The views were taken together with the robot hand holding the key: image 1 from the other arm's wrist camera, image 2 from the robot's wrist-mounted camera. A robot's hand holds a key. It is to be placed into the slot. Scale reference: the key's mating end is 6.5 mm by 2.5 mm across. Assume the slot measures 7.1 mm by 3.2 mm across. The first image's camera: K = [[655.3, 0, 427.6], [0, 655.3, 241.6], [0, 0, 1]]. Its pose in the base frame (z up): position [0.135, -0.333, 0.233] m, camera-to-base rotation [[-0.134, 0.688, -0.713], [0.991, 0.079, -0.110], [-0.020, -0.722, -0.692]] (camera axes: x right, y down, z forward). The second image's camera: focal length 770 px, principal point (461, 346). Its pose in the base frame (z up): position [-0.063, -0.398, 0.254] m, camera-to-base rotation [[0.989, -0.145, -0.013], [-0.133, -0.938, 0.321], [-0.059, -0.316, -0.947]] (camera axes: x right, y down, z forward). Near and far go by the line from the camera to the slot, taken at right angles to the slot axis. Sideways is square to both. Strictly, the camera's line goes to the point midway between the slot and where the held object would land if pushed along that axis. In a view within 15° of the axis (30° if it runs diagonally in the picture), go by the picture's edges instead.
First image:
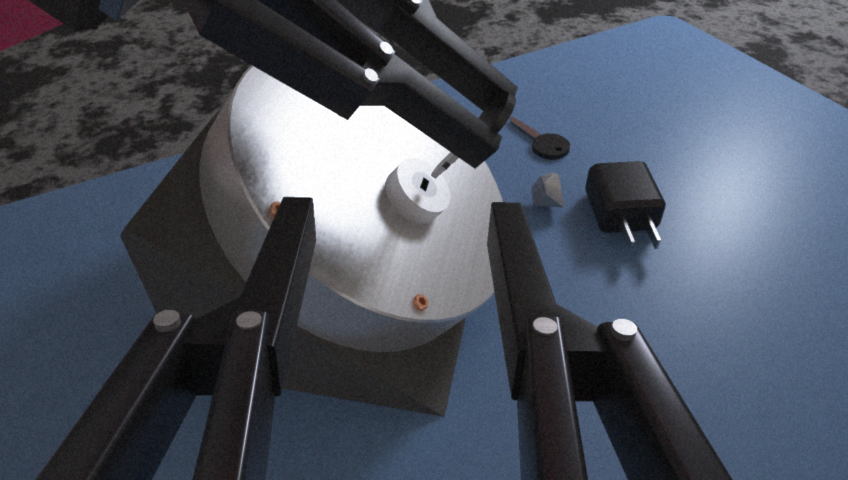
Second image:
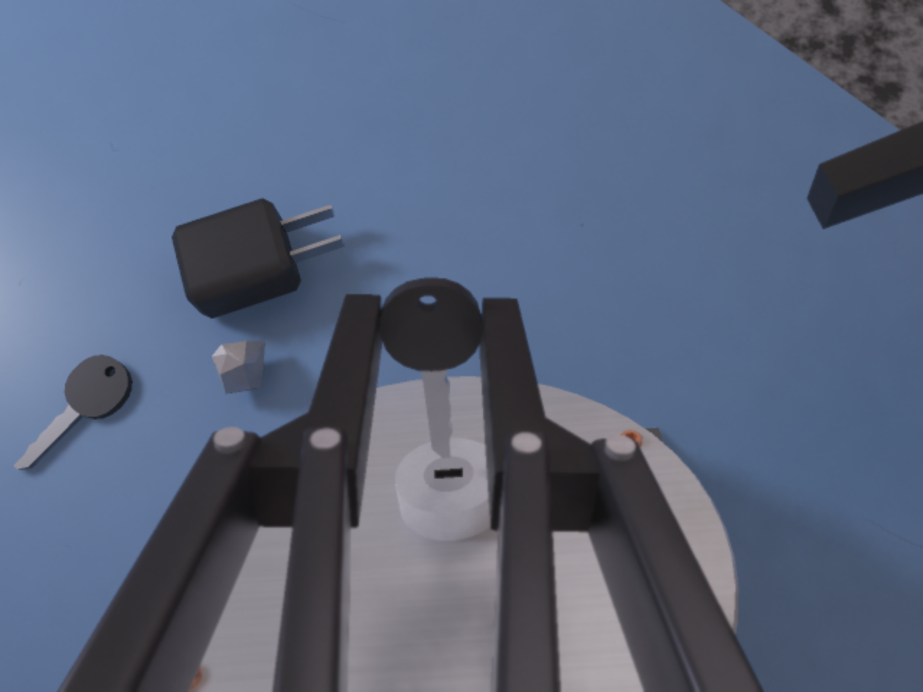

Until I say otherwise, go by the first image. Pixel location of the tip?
(433, 175)

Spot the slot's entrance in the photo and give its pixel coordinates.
(424, 184)

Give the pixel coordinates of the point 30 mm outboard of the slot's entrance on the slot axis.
(470, 140)

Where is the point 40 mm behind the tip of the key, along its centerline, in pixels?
(497, 114)

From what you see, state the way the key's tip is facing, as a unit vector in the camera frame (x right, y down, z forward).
[-0.58, 0.49, 0.65]

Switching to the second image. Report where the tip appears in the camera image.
(446, 454)

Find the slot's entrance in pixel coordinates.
(448, 473)

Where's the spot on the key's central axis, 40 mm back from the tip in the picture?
(429, 314)

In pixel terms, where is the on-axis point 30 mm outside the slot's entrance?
(436, 375)

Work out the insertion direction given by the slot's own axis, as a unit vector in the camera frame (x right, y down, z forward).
[0.08, 0.83, 0.56]

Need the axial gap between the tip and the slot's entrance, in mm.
6.3 mm

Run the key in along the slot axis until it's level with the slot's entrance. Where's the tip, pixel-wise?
(449, 473)

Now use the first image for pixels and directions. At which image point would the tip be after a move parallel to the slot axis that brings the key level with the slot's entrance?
(424, 184)

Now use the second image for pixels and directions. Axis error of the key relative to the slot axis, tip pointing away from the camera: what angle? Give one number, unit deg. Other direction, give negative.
0

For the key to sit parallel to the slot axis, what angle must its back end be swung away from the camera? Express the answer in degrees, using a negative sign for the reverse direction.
0

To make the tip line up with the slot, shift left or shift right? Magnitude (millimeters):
Left, 0.1 mm
